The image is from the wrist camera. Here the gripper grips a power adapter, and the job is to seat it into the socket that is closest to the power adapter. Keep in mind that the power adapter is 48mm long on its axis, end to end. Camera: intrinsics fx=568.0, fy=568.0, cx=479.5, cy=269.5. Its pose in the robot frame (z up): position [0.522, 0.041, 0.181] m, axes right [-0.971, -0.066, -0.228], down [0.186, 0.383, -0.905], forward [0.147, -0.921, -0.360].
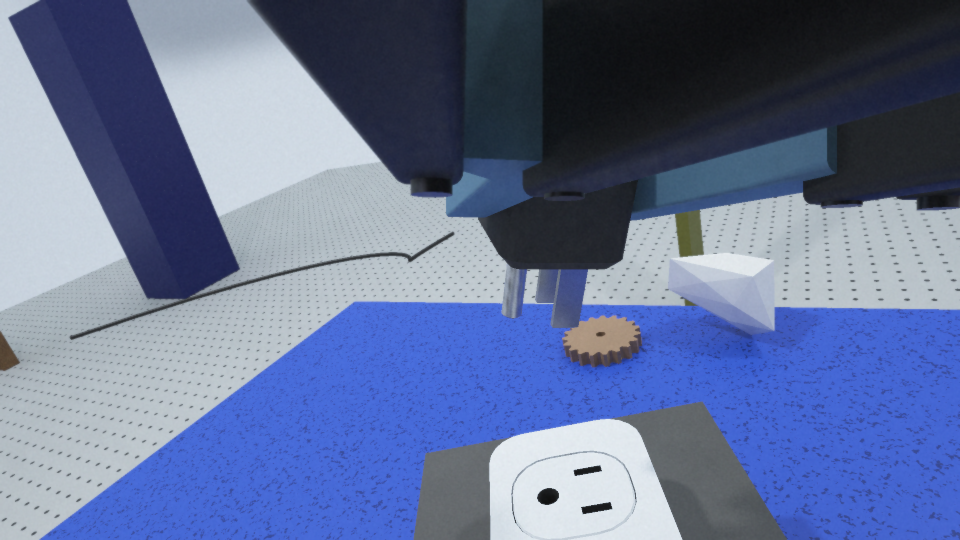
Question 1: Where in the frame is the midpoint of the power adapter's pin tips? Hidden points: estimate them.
(535, 314)
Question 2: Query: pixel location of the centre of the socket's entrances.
(571, 492)
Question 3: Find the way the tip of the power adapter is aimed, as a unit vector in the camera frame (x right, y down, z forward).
[-0.08, 0.92, 0.39]
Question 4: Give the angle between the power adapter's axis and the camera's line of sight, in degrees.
63.3 degrees
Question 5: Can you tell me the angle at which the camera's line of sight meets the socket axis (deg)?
46.3 degrees
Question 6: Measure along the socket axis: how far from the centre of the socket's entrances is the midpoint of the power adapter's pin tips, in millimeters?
44.3 mm
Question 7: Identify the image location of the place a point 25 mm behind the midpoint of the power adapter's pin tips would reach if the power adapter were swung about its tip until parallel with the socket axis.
(513, 216)
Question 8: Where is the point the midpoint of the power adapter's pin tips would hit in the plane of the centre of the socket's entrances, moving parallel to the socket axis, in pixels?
(567, 460)
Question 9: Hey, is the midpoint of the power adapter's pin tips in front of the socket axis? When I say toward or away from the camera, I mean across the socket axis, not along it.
no
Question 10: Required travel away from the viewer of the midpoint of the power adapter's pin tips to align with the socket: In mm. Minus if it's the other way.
-11.5
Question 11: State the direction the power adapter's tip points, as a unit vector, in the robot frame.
[0.31, 0.00, -0.95]
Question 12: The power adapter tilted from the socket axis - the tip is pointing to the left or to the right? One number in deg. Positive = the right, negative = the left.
-17.9
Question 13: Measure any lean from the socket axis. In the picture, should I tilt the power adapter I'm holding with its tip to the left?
No
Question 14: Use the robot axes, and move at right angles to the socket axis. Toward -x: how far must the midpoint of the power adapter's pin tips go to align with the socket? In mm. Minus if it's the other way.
0.2
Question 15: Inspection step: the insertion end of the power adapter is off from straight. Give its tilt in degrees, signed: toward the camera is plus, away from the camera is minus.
-1.5°
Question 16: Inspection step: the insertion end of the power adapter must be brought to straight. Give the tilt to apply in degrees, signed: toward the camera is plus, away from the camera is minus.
1.5°
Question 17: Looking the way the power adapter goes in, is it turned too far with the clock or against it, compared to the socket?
Against it
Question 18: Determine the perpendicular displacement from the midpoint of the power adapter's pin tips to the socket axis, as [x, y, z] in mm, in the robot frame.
[-0.2, 11.5, 0.0]
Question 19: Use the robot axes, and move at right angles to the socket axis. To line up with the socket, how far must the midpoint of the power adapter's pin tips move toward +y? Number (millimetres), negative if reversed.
11.5
